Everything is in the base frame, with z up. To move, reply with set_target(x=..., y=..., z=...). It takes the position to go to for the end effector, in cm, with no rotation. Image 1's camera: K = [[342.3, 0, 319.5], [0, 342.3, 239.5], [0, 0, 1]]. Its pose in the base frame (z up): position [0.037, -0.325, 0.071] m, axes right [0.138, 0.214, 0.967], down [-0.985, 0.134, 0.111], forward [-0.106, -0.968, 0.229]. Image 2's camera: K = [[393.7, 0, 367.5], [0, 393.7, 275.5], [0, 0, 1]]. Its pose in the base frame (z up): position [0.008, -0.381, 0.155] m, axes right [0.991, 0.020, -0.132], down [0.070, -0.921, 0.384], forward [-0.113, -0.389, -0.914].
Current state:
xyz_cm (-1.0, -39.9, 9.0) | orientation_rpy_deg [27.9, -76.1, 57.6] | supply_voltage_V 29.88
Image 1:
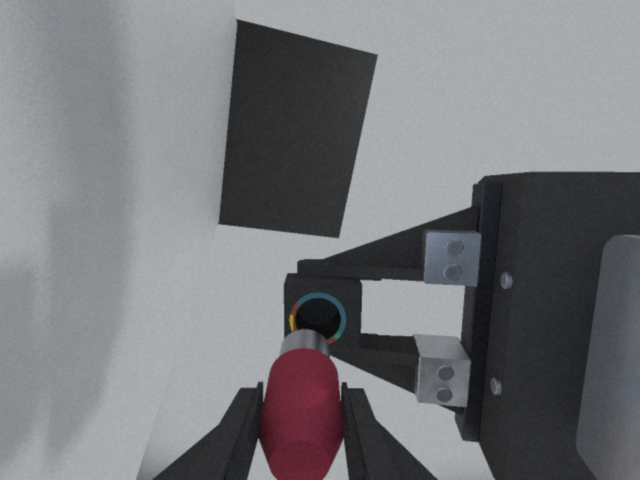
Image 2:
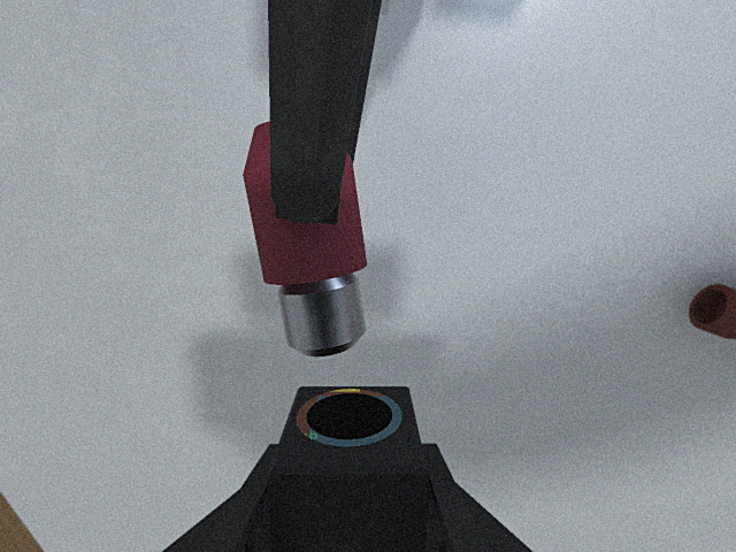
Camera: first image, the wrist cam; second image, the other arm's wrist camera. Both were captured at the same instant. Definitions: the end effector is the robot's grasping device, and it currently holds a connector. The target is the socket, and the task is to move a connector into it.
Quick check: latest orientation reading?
[27.9, -76.1, 57.6]
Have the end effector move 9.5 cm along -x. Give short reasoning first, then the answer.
Now at (-1.0, -39.9, 9.0)
Move by (-9.5, 0.0, 0.0)
x: -1.0 - 9.5 = -10.5
y: -39.9 + 0.0 = -39.9
z: 9.0 + 0.0 = 9.0
Final answer: set_target(x=-10.5, y=-39.9, z=9.0)
